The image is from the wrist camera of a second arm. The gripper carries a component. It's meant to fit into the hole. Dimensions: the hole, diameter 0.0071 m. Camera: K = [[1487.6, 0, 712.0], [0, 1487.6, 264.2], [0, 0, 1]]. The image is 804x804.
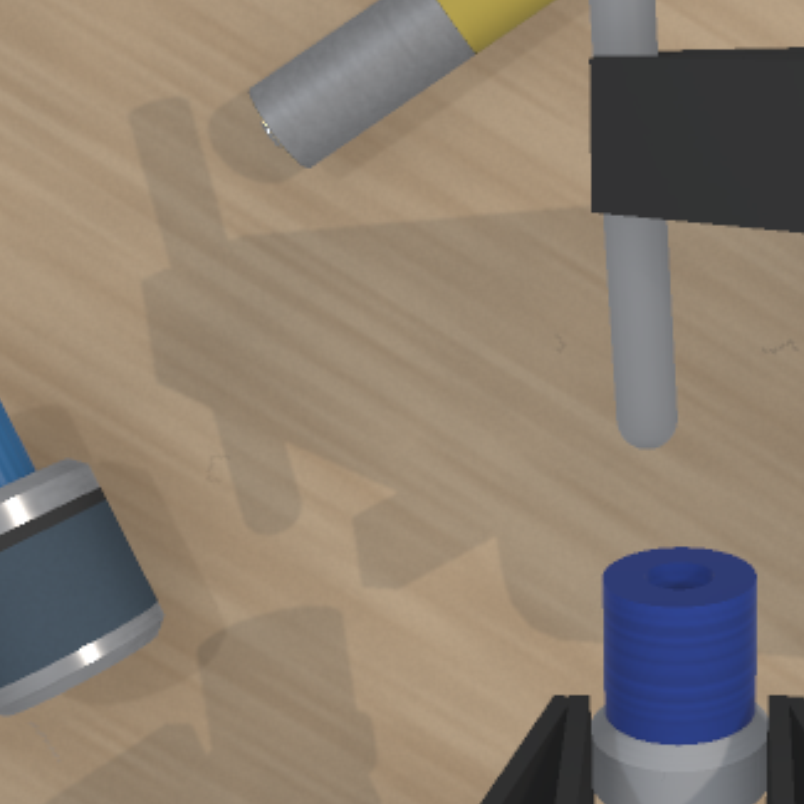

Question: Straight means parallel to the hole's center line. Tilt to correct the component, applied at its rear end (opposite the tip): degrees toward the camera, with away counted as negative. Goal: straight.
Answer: -5°
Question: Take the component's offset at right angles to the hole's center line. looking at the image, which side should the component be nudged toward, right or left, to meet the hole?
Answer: right
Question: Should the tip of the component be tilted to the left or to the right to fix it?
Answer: The tip should be tilted to the left.
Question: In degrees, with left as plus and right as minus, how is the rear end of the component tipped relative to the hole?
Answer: +3°
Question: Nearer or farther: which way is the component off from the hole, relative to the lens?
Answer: Farther
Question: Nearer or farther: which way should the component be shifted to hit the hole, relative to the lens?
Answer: Nearer
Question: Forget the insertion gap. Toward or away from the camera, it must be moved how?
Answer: Toward the camera
